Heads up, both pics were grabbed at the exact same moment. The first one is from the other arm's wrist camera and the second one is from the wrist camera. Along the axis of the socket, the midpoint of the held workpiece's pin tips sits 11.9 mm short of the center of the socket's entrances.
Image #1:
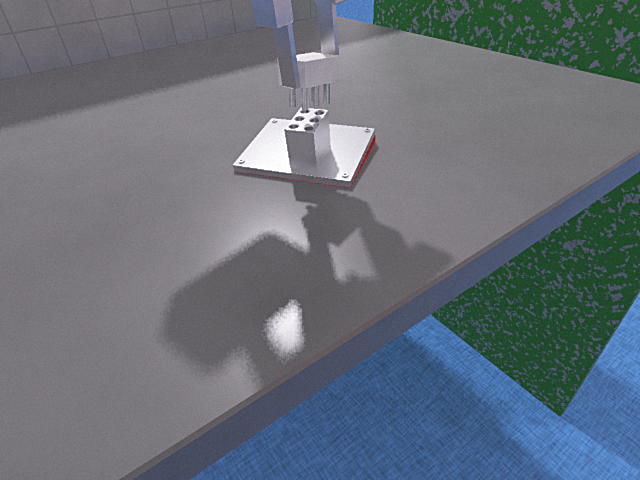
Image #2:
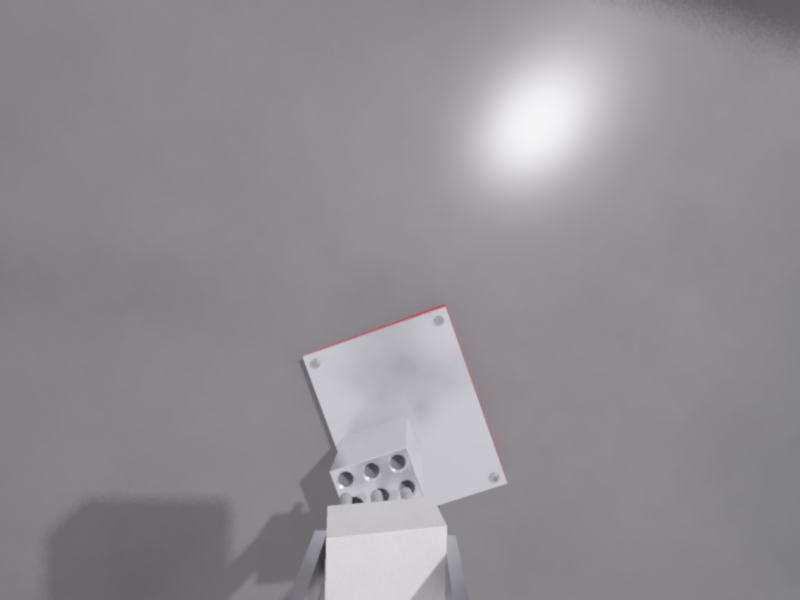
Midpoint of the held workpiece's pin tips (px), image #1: (309, 104)
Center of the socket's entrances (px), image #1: (306, 119)
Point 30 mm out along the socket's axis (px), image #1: (302, 80)
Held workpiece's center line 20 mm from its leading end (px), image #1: (309, 75)
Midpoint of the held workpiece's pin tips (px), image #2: (375, 511)
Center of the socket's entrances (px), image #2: (376, 484)
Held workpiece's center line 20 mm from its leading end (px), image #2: (382, 545)
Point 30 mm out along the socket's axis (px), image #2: (367, 537)
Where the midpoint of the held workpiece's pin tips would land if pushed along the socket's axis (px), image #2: (378, 492)
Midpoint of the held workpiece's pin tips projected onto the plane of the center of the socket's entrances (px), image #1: (311, 119)
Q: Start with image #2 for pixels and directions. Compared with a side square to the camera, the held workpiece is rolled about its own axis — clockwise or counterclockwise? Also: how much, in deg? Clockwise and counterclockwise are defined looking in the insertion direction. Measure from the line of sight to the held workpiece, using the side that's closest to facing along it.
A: Clockwise, 12°
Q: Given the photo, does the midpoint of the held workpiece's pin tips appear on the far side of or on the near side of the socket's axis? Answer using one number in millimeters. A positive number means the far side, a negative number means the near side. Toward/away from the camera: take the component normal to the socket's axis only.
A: 3
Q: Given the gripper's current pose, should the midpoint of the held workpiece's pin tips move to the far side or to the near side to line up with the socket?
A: Near side
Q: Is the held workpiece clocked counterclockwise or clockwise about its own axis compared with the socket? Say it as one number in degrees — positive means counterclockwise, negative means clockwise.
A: -21
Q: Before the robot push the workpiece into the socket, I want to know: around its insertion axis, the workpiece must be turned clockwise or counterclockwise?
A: Counterclockwise
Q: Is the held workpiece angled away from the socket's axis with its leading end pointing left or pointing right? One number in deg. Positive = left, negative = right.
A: 12
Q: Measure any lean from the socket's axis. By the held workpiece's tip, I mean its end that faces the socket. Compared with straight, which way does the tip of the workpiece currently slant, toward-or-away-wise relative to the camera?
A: Away from the camera
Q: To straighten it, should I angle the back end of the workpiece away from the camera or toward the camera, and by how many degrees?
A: Away from the camera, 7 degrees
